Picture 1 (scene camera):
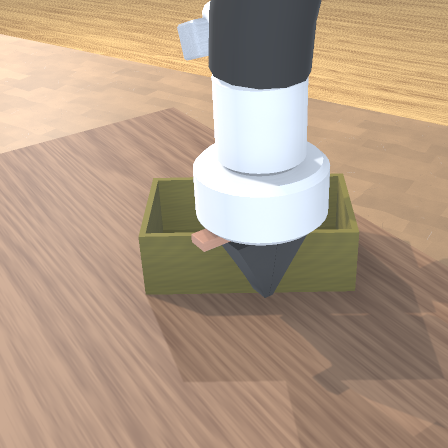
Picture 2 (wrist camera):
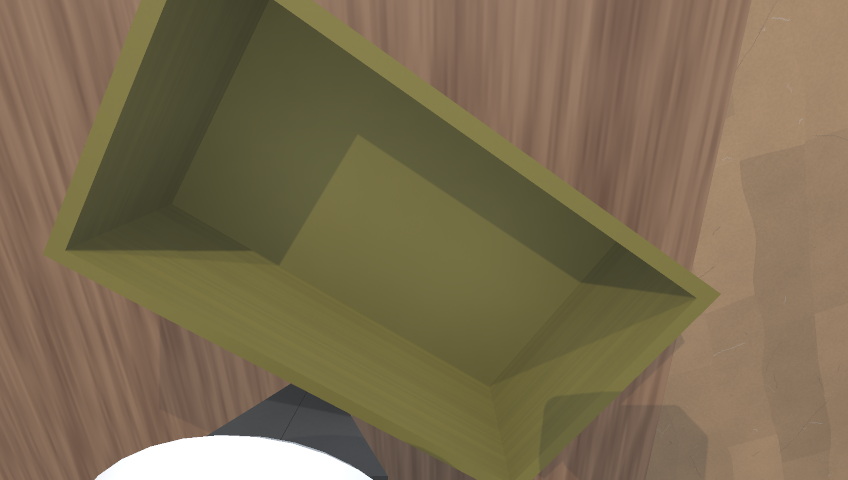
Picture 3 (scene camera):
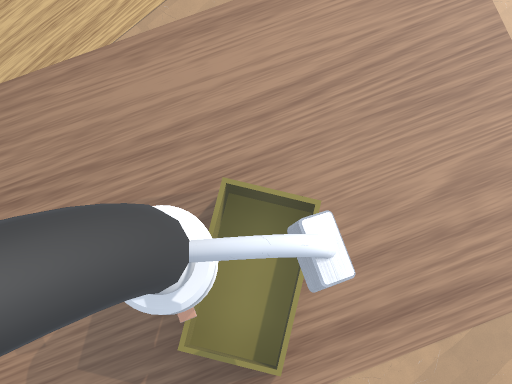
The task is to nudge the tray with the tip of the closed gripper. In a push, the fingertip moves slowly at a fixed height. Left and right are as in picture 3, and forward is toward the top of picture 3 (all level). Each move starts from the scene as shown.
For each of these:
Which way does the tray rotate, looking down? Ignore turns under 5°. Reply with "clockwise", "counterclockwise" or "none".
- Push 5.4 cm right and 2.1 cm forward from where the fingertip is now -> clockwise
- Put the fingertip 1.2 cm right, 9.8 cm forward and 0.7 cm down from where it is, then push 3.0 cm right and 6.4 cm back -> clockwise
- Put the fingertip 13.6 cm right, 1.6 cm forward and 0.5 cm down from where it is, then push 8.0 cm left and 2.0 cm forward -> counterclockwise
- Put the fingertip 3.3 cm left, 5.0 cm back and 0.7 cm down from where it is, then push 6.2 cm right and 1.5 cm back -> counterclockwise
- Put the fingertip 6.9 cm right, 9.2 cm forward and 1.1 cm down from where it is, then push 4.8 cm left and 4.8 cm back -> counterclockwise
